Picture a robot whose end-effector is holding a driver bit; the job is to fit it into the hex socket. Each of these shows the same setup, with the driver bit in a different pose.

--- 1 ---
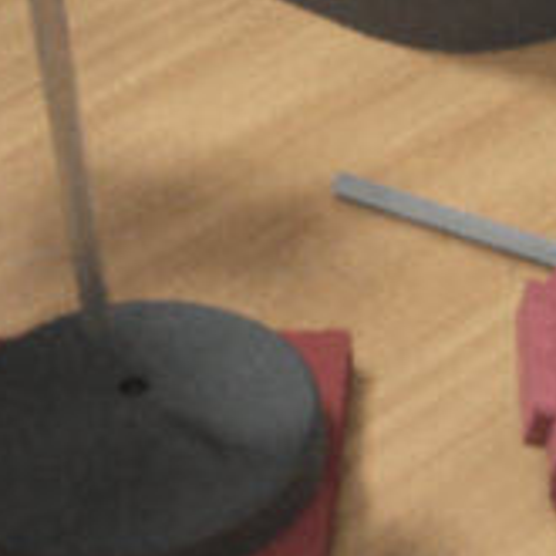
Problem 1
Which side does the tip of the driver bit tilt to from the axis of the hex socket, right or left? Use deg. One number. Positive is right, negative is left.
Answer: -2

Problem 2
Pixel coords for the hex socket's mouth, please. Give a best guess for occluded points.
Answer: (132, 385)

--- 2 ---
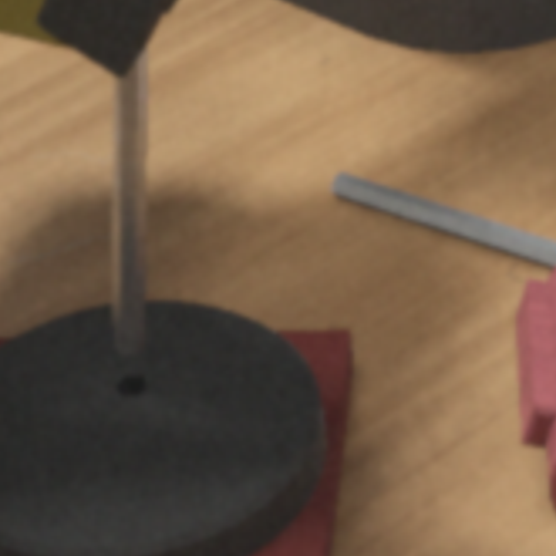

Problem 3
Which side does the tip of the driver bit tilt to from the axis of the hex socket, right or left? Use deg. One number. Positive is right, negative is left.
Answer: -8

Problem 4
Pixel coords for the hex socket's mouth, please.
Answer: (132, 385)

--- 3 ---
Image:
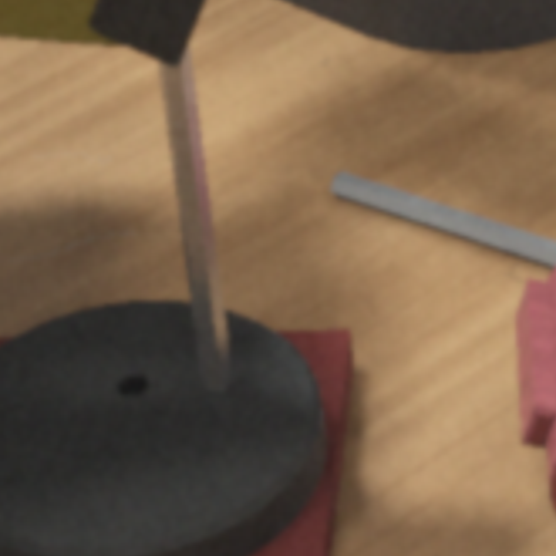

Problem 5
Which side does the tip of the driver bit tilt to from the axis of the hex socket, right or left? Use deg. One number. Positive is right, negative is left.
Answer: -1

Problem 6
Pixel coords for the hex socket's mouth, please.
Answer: (132, 385)

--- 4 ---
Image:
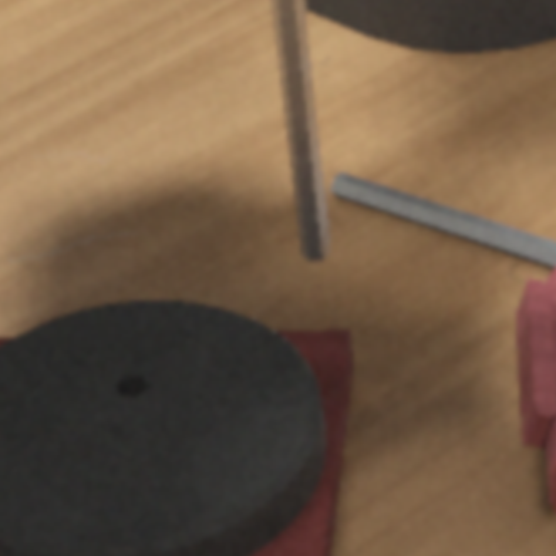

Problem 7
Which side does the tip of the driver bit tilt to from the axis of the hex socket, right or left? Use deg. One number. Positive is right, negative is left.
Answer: 0

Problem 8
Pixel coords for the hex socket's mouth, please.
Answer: (132, 385)
